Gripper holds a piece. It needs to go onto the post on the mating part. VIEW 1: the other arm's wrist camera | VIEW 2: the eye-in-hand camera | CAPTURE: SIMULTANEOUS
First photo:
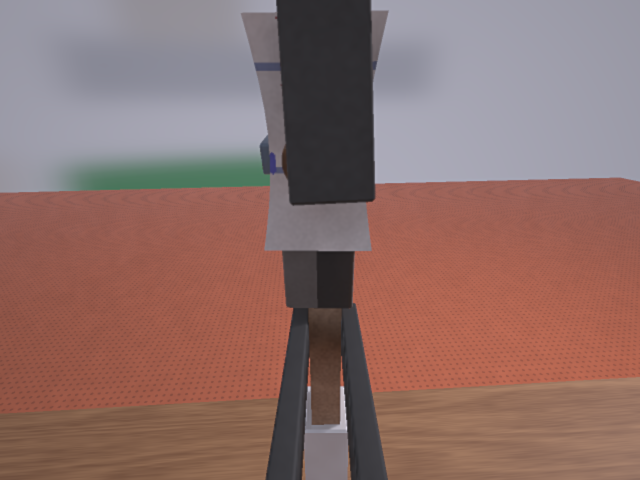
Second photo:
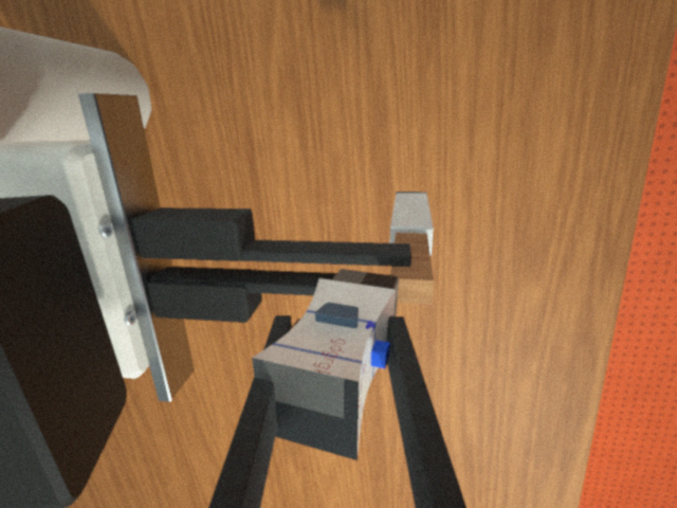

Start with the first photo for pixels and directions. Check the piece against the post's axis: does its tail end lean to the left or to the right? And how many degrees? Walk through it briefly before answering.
Leading end at (320, 282)
10 mm back along its center line: (319, 241)
If it were straight, that would be at (319, 239)
The difference has a component of 0.2 px to the right
At about 4.87 px/mm, that's 0.2 / 4.87 = 0.0 mm
Its tail end leans asin(0.0 / 10) = 0° that way
Final answer: 0°
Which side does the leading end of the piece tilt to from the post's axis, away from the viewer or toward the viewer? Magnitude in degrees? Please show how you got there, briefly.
If it were straight, the piece would be seen about 62° from end-on
It's seen about 55° from end-on
Its tail end leans 62 - 55 = 7° toward the viewer, so its leading end points away from the viewer
Final answer: 7° away
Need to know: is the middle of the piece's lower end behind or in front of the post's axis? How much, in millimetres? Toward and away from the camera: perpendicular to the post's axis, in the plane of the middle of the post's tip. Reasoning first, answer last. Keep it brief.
The first photo: leading end at (320, 282), post at (324, 271)
The second photo: leading end at (368, 291), post at (411, 291)
Let g be the gap along the axis, d the offset away from the first photo's camera, and s the offset to the right in the first photo
s ≈ -1.0 mm
In the first photo it looks -2.3 mm out along the axis: 0.9 g + 0.43 d = -2.3
In the second photo it looks -12.7 mm across the axis (right is positive): 1.0 d - 0.04 s = -12.7
Solving: g = 3.5 mm, d = -12.7 mm
Final answer: 12.7 mm in front
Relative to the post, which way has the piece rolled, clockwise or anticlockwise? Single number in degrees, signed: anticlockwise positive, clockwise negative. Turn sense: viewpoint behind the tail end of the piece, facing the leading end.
-1
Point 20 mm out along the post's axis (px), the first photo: (323, 194)
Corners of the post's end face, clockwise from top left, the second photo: (389, 278), (433, 280), (431, 304), (389, 301)
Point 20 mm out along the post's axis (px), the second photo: (411, 327)
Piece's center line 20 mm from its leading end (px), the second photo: (348, 327)
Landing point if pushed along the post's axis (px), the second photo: (369, 286)
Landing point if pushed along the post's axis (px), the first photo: (320, 296)
